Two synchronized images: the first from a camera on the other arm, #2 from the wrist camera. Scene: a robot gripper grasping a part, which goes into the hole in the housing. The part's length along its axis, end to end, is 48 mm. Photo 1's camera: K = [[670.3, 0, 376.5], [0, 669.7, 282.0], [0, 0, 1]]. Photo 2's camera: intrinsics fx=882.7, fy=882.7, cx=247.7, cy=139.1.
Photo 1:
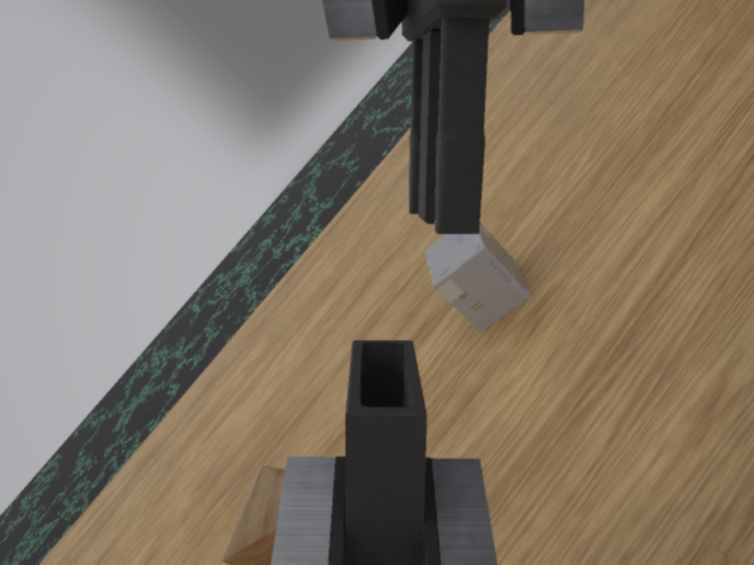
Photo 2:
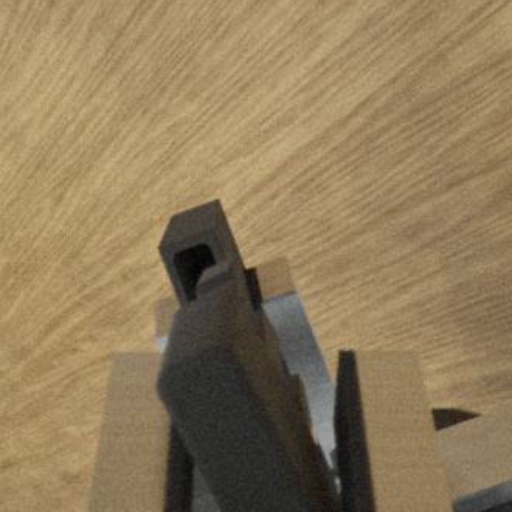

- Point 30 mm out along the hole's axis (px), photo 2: x=209, y=384

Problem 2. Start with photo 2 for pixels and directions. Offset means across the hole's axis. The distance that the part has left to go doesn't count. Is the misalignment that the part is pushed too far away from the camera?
No

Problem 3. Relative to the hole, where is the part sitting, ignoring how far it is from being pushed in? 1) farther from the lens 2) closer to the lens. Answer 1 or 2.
2
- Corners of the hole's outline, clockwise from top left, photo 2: x=169, y=254, x=208, y=240, x=262, y=380, x=224, y=394
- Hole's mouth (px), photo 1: x=384, y=370
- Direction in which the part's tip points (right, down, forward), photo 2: [0.00, -0.11, 0.99]
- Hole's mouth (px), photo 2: x=216, y=318

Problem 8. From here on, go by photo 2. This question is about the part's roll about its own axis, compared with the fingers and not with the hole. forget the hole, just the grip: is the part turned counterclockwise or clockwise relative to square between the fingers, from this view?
counterclockwise
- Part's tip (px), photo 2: x=254, y=329
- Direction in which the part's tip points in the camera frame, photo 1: [-0.01, 0.97, 0.23]
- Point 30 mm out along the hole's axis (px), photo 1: x=387, y=170
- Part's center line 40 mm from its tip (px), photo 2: x=257, y=453
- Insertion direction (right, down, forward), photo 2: [0.00, -0.11, 0.99]

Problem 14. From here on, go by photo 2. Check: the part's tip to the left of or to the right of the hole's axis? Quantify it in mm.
Right, 6.2 mm

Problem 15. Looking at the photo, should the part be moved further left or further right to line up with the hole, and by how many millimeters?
Further left, 6.2 mm
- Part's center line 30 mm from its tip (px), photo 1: x=447, y=5

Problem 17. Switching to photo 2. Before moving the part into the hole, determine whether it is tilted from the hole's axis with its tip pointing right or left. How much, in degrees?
0.0 deg

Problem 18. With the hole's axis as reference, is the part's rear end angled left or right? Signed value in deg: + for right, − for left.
0.0
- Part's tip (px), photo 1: x=440, y=222

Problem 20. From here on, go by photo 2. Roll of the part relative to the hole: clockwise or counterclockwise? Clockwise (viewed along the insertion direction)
Counterclockwise

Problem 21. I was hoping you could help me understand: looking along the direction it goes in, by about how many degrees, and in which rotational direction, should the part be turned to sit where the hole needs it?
6.9° clockwise
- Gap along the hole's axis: 22.3 mm
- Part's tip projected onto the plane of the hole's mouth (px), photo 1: x=435, y=364
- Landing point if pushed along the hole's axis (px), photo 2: x=253, y=288

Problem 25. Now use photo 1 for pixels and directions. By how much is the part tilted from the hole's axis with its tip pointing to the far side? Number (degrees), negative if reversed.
0.0
